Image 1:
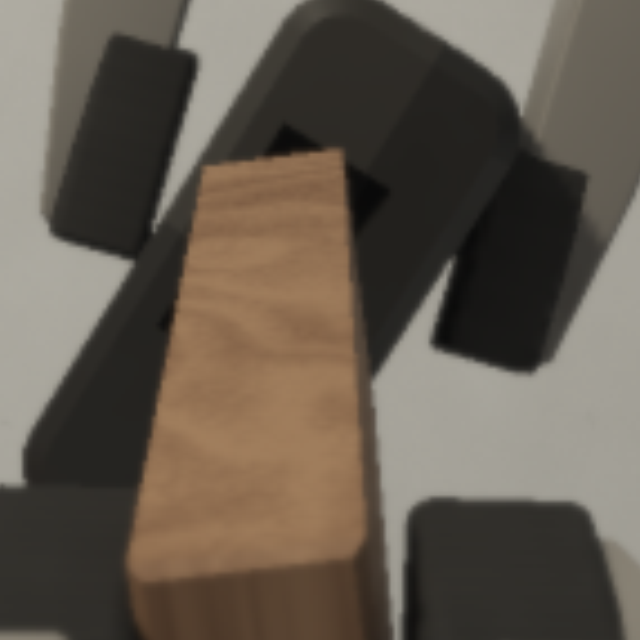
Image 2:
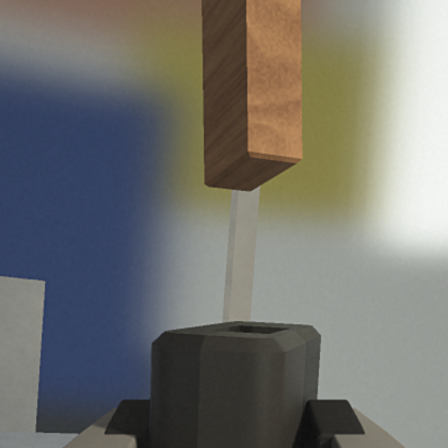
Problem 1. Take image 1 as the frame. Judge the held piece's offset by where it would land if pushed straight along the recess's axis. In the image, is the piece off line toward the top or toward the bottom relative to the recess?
Toward the top
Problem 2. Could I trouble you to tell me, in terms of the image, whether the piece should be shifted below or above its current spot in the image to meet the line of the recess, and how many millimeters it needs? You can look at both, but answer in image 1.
Below, 1 mm
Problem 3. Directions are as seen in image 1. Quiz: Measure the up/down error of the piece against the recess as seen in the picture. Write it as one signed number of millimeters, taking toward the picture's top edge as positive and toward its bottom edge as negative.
+1 mm
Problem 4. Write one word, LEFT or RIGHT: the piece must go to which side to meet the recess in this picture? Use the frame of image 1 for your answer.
LEFT
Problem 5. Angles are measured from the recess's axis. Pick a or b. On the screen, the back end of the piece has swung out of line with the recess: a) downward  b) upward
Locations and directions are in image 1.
a
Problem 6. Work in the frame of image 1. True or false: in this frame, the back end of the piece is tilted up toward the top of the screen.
False
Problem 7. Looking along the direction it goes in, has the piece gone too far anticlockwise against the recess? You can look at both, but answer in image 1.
Yes
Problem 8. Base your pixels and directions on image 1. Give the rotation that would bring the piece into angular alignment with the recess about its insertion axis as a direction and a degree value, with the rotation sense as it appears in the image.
clockwise 39 deg
